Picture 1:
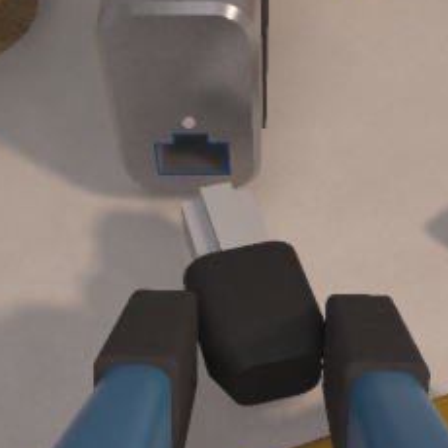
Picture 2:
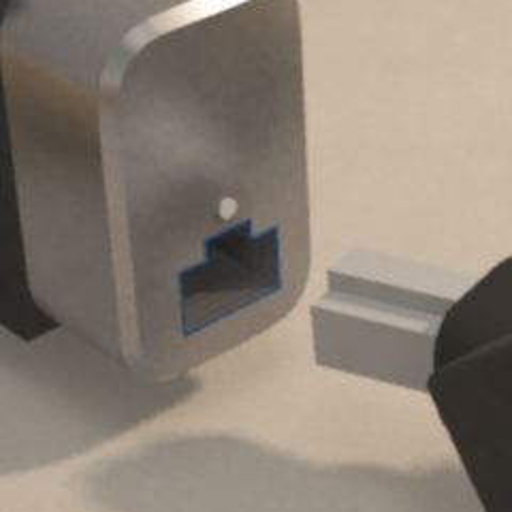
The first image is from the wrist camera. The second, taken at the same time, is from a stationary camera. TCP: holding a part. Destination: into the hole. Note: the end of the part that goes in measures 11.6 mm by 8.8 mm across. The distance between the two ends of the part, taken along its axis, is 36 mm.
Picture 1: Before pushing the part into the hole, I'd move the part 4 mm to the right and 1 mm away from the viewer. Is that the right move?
No. That move goes the wrong way. Swing the part's back end 16 degrees to the left and 6 degrees away from the viewer, pivoting on its tip. Shift the part 4 mm to the left and 1 mm away from the viewer. Then push it straight in.
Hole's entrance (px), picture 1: (192, 159)
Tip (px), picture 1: (215, 209)
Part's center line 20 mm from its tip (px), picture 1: (247, 298)
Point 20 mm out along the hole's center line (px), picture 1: (185, 250)
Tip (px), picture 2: (342, 307)
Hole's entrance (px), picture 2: (230, 280)
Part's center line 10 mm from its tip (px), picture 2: (431, 329)
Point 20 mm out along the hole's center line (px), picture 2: (366, 364)
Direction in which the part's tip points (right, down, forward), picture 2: [-0.88, -0.23, 0.41]
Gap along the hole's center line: 12 mm
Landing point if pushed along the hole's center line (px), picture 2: (265, 260)
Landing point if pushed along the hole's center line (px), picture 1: (218, 157)

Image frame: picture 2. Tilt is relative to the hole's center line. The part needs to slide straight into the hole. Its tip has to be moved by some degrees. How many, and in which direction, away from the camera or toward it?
9 degrees, away from the camera.

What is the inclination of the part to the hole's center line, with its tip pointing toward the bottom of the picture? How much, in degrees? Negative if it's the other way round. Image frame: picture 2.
15
